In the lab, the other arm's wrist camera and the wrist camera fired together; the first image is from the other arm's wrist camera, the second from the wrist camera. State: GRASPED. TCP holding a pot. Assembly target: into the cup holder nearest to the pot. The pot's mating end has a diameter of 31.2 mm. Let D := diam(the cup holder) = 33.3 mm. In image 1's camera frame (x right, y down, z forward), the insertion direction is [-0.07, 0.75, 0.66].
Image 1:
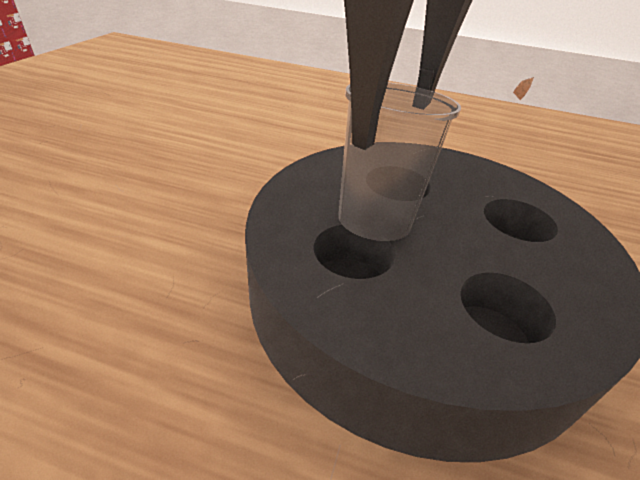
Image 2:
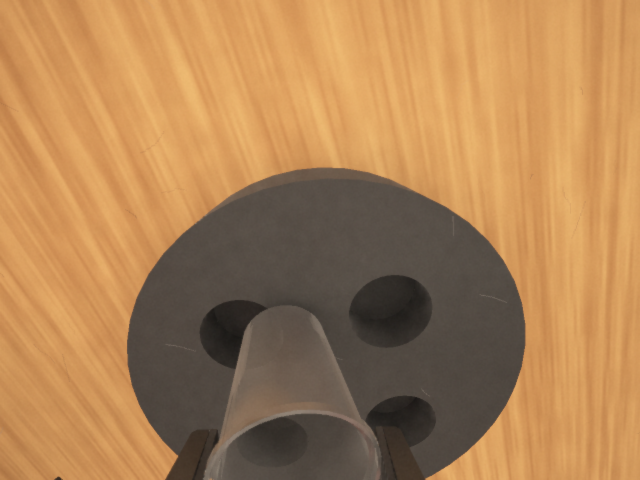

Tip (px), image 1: (374, 220)
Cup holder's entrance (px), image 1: (354, 249)
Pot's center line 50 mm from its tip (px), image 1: (402, 100)
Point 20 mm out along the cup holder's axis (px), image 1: (361, 209)
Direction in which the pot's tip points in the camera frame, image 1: [-0.12, 0.81, 0.57]
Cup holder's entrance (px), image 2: (241, 336)
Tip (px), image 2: (284, 340)
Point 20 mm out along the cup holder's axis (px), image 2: (230, 373)
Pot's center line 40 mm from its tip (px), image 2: (292, 434)
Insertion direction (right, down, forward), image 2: [-0.03, -0.33, 0.94]
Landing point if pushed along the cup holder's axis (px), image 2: (284, 333)
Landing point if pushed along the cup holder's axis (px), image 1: (372, 228)
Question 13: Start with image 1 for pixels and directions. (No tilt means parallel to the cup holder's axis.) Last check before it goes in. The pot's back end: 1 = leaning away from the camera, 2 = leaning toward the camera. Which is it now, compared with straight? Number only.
1
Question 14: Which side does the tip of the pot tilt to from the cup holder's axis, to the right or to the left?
Left
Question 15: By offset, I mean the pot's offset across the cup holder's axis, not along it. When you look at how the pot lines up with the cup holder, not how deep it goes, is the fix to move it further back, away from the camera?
No
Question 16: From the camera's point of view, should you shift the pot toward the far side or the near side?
The near side
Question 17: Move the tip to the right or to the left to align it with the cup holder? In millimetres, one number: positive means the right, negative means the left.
-6.0
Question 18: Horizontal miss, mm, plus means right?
6.0 mm
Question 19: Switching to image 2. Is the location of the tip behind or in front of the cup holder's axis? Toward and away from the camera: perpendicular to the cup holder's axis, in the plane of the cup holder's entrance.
In front
